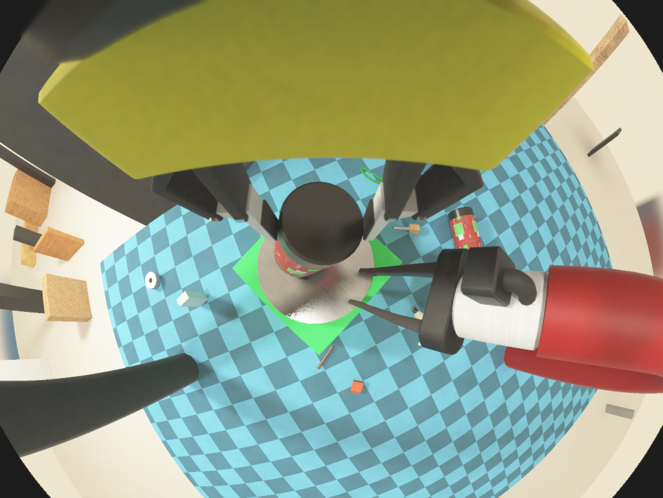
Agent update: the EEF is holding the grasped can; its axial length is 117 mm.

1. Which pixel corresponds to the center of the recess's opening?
(304, 255)
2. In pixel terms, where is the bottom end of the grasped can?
(298, 251)
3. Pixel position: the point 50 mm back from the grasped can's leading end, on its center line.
(306, 242)
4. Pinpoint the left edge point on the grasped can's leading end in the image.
(275, 250)
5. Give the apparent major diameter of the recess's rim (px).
49 px
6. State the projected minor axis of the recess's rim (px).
47 px
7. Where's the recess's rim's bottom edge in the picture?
(303, 279)
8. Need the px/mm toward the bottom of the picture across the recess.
0.7
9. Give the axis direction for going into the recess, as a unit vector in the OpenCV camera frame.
[0.00, 0.22, 0.98]
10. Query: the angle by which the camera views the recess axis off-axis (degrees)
13°
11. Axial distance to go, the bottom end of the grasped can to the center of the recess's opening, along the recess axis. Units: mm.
Can't tell exactly when looking along the axis: roughly 43 to 75 mm. A look from the side would help.
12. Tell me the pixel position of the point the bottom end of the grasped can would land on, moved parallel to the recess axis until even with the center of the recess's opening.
(303, 259)
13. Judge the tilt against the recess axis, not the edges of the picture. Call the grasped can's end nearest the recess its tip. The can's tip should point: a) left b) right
b
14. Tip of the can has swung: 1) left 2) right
1
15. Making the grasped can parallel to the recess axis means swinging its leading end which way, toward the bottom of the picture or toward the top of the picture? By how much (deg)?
Down, 2°
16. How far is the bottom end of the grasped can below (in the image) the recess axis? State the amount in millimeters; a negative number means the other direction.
5
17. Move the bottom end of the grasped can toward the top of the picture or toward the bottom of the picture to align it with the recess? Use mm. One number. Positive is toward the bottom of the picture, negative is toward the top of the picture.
-5
